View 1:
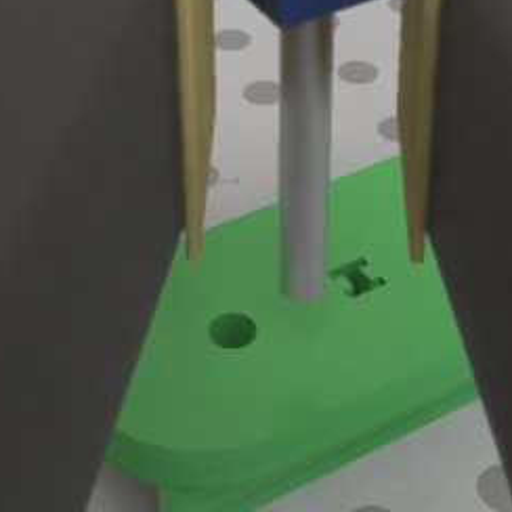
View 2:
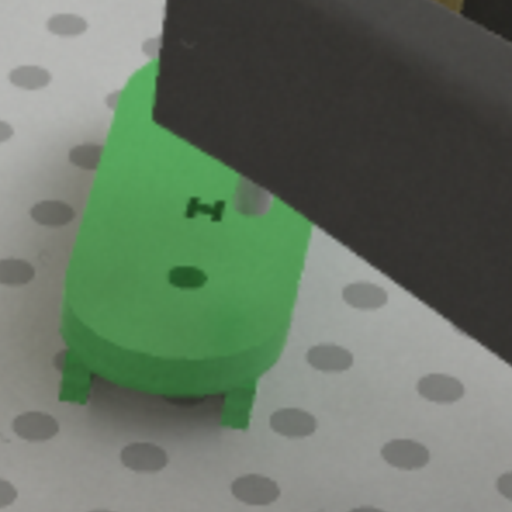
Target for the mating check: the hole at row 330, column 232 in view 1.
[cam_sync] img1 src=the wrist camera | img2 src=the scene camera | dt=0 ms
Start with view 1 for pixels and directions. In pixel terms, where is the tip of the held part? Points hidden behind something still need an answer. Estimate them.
(303, 285)
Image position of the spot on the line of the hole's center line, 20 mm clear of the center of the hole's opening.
(227, 148)
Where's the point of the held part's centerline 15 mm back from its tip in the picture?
(304, 141)
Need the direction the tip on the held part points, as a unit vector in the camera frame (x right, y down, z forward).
[0.00, 0.84, 0.54]
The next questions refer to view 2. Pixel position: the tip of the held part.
(251, 205)
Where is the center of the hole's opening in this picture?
(186, 277)
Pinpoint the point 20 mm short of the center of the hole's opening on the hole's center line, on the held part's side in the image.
(214, 121)
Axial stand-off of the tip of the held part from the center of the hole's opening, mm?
7.7 mm
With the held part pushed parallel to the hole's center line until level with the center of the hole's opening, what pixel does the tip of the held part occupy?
(240, 263)
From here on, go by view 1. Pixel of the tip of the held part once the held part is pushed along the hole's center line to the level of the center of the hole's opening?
(302, 351)
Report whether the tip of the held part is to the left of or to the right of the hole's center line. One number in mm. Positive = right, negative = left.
6.0
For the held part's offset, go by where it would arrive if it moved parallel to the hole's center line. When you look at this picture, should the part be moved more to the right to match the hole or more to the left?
left
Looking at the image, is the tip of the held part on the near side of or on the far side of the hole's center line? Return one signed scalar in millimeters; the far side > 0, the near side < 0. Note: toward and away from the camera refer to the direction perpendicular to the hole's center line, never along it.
-2.6
